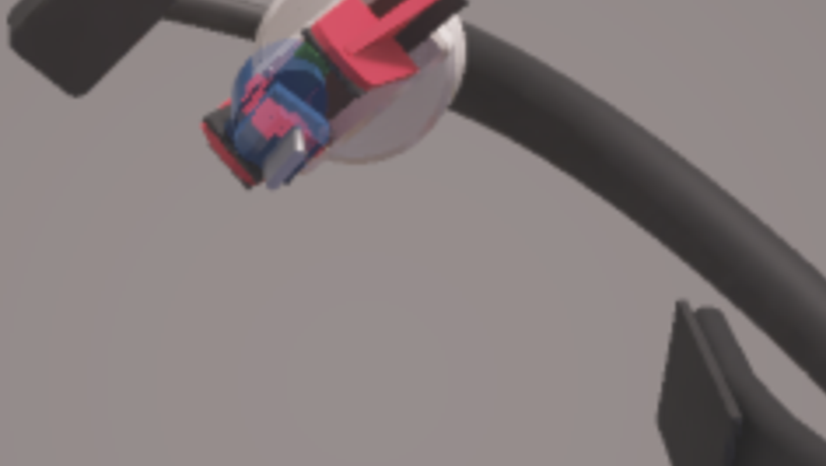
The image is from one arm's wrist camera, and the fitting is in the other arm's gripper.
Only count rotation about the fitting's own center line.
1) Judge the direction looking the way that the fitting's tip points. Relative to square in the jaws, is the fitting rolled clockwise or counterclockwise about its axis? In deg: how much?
Clockwise, 8 degrees
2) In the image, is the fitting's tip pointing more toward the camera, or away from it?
Toward
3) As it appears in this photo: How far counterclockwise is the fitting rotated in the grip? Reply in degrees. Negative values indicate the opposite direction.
8
